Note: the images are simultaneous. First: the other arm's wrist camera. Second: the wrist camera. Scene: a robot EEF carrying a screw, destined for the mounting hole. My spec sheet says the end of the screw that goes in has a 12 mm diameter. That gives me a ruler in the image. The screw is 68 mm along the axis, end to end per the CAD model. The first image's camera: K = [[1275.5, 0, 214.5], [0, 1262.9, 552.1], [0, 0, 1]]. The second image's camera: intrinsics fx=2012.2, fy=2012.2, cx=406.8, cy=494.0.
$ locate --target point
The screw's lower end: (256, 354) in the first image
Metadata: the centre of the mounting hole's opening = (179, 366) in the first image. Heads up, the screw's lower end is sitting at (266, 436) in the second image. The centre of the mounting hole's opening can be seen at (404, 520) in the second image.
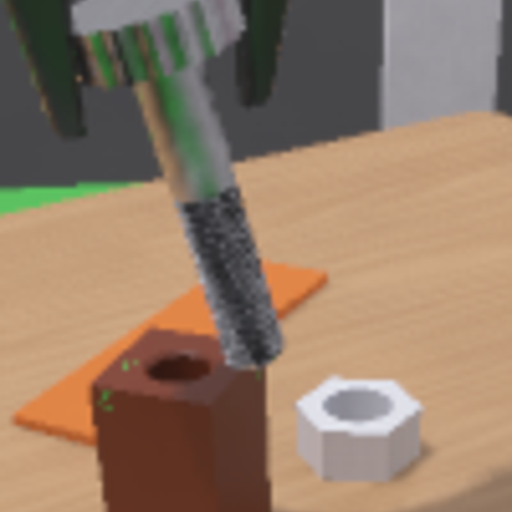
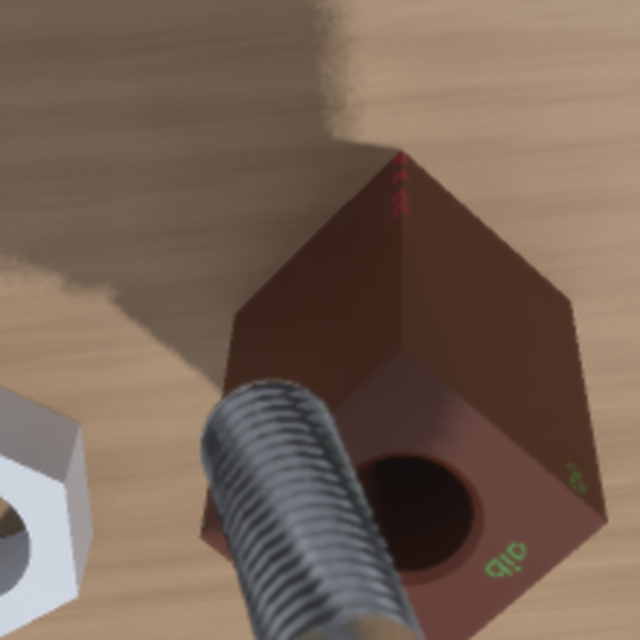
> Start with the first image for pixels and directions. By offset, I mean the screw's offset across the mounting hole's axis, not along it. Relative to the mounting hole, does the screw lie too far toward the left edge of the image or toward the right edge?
It lies too far toward the right edge.
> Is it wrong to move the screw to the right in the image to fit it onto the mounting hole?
Yes
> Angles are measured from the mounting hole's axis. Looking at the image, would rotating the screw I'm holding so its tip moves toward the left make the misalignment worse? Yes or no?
No
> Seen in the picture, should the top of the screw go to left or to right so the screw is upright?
right
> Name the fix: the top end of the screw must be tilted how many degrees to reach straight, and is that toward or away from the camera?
3.0 degrees away from the camera
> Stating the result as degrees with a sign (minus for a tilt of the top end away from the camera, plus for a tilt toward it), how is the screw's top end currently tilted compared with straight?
+3.0°
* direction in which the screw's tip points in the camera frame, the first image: [0.28, 0.74, 0.61]
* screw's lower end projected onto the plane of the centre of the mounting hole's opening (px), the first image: (257, 378)
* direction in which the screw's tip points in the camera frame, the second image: [-0.23, -0.52, 0.82]
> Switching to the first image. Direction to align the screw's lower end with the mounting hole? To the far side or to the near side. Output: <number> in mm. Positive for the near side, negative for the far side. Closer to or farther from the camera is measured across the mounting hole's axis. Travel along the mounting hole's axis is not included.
-7.5
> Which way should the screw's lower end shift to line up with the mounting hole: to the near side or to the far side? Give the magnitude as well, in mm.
far side, 7.5 mm
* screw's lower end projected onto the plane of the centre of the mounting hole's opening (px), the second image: (269, 406)
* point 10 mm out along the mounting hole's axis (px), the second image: (405, 581)
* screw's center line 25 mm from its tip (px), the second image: (324, 601)
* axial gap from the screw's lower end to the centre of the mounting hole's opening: 5.3 mm
